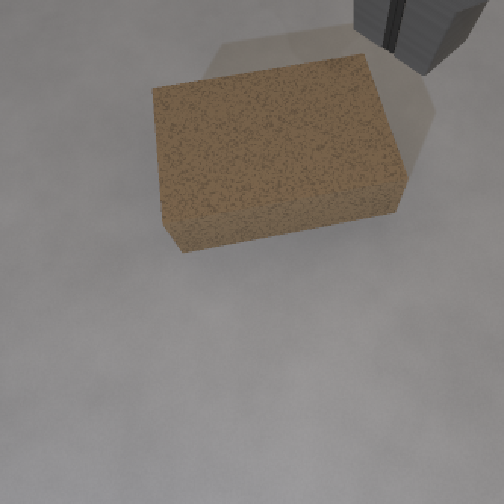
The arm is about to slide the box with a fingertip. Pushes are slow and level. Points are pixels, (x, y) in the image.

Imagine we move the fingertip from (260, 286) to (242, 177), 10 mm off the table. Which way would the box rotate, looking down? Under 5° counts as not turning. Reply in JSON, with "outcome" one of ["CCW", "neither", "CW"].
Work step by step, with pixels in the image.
In the image, it goes mostly up.
The center of mass is at (275, 151). Projected to the push's height, it's at (275, 156).
The push's line passes left of the center of mass.
Pushing up, left of the center of mass, turns it clockwise.
Answer: {"outcome": "CW"}
